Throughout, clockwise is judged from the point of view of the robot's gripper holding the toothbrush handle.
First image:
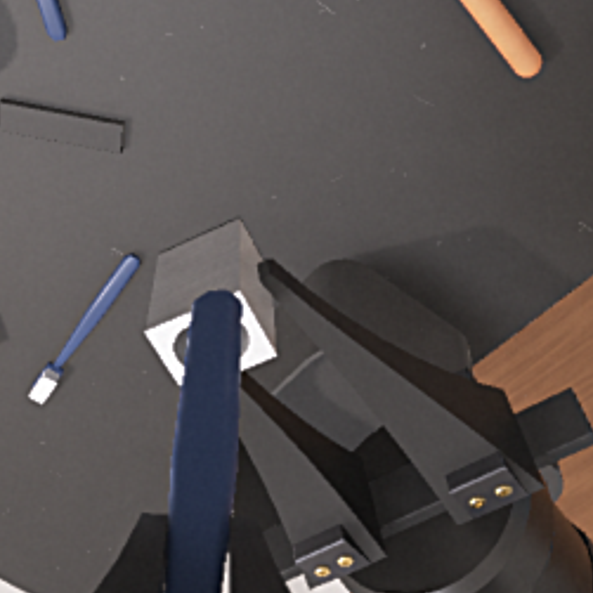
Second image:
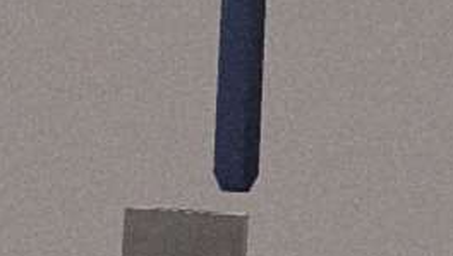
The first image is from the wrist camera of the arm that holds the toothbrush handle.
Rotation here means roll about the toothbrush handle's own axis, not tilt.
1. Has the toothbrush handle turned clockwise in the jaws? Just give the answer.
No
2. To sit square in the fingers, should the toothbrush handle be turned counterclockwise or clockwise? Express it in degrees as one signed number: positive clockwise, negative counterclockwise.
+9
